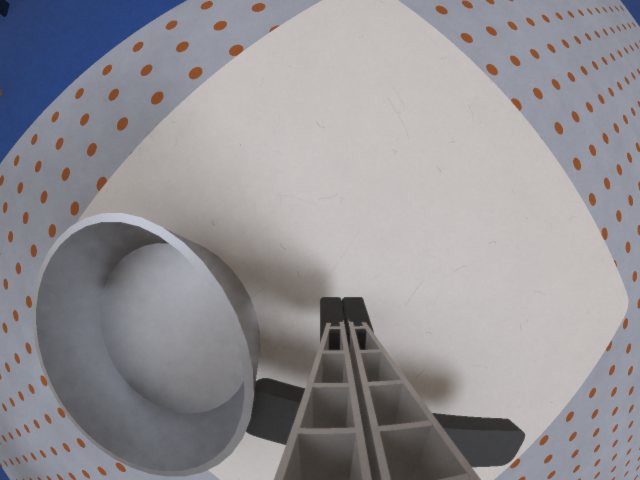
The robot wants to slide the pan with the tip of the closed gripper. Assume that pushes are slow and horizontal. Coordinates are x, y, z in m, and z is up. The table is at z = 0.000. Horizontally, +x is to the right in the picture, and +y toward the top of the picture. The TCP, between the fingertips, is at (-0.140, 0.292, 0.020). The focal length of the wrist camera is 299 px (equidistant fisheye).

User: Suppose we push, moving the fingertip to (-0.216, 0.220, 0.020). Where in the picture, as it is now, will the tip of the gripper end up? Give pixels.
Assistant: (196, 437)

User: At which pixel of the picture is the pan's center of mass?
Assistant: (169, 349)

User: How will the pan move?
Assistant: It slides, and turns clockwise by about 55° (seen from above).
